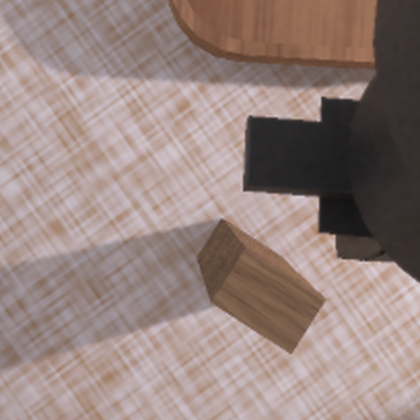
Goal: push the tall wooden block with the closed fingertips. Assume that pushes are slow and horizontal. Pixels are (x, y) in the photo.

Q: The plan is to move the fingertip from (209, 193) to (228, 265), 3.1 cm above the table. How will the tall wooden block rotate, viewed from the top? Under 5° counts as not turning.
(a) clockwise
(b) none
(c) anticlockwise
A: c
